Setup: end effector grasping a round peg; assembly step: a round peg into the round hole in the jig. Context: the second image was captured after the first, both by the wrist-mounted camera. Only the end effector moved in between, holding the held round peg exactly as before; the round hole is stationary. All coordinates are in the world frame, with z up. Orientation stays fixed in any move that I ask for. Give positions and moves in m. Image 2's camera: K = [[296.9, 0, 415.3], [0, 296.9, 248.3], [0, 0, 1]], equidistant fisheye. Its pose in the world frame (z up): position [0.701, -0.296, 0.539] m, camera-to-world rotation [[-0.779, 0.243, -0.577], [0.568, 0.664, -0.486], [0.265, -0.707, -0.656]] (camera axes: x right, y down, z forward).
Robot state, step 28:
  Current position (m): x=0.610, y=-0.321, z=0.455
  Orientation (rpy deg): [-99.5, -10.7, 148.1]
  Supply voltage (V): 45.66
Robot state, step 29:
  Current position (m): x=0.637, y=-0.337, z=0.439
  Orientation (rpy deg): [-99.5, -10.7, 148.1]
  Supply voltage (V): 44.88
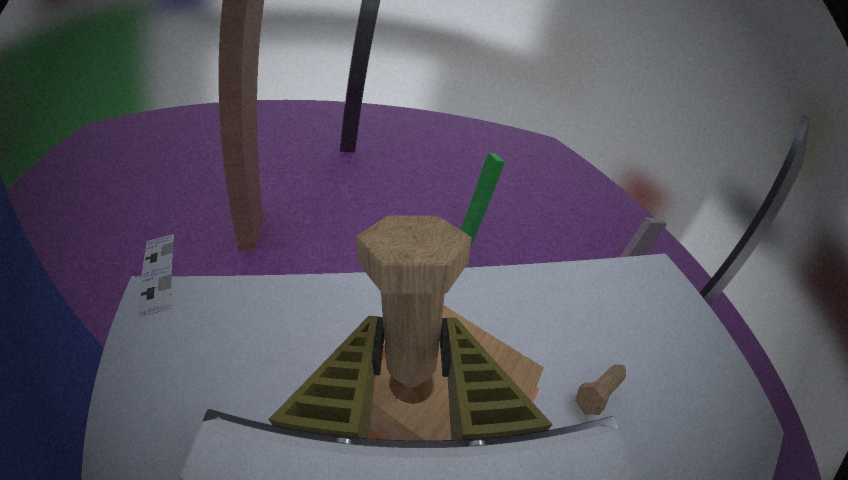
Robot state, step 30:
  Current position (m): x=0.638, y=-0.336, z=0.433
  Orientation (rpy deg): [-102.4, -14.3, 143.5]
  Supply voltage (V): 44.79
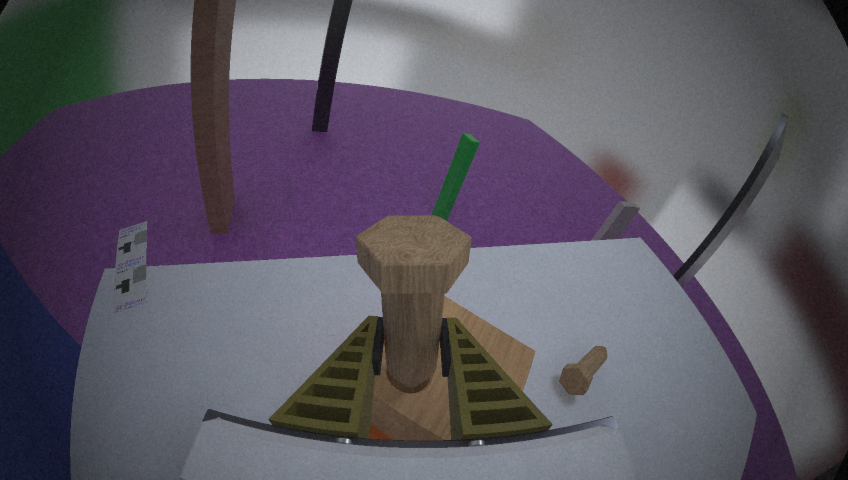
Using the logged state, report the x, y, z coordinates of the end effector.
x=0.638, y=-0.336, z=0.433
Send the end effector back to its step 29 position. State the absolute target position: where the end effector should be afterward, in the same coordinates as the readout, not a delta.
x=0.637, y=-0.337, z=0.439
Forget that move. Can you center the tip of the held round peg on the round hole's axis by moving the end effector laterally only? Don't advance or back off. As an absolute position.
x=0.634, y=-0.341, z=0.433
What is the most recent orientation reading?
[-102.4, -14.3, 143.5]
